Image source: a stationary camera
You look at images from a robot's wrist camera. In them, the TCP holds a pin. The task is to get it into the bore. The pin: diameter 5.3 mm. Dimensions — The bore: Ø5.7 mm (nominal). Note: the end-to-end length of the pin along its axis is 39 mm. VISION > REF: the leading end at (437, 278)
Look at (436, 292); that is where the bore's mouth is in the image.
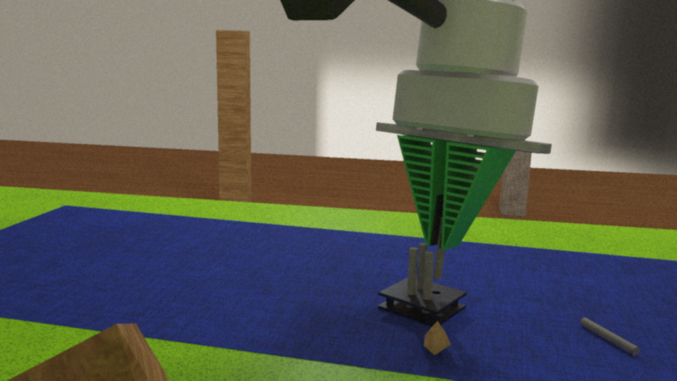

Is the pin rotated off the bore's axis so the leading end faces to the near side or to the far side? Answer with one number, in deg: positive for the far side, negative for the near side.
-6
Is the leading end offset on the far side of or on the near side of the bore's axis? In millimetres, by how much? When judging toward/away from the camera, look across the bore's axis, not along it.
0 mm
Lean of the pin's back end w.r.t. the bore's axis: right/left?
Right
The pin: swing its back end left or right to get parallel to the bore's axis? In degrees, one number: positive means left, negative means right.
4
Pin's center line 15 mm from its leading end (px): (440, 255)
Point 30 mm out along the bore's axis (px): (439, 247)
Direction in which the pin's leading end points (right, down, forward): [-0.11, 0.98, 0.14]
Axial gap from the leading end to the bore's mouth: 10 mm
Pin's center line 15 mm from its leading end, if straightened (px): (438, 255)
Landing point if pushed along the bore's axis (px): (436, 292)
